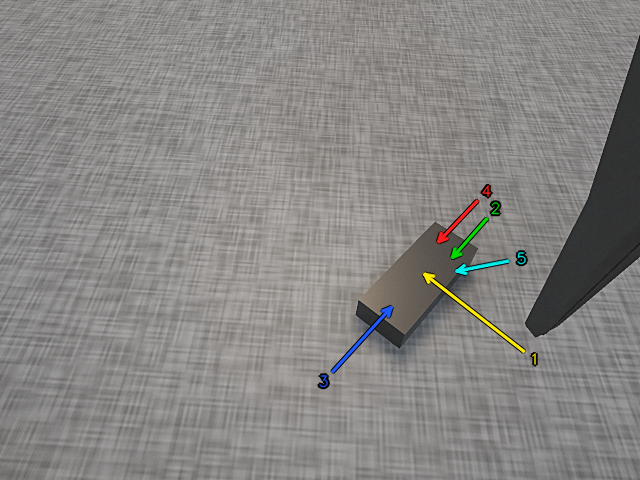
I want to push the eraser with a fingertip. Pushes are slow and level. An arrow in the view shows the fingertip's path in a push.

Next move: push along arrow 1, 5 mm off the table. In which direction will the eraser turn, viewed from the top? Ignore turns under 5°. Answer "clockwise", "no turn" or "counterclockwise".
counterclockwise
